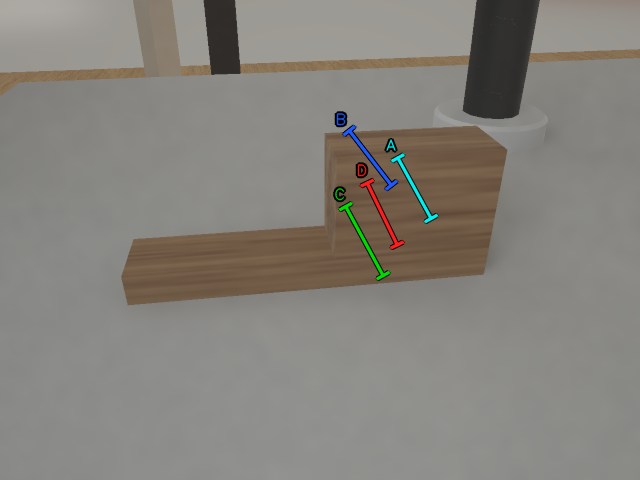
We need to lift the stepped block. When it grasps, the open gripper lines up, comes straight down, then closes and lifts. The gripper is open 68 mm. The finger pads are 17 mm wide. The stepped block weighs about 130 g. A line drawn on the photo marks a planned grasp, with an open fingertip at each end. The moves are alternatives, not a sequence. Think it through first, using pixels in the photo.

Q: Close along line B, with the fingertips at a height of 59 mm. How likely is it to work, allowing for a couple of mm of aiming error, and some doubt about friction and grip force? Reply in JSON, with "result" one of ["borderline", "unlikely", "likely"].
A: Open fingertips: [349, 130] and [391, 185]
Way in: clear.
The fingers overlap it by 6 mm from their tips.
Width at the pads: 33 mm
Once gripped, the pads press on it head-on.
Weight: about 130 g
Center of mass: [365, 219], 1 mm horizontally from the middle of where it's gripped
The pads can hold that.
Answer: {"result": "likely"}

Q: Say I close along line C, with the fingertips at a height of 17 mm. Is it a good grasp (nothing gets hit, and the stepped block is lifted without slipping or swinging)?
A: Open fingertips: [345, 206] and [383, 275]
Way in: clear.
The fingers overlap it by 48 mm from their tips.
Width at the pads: 33 mm
Once gripped, the pads press on it head-on.
Weight: about 130 g
Center of mass: [365, 219], 2 mm horizontally from the middle of where it's gripped
The pads can hold that.
Answer: Yes
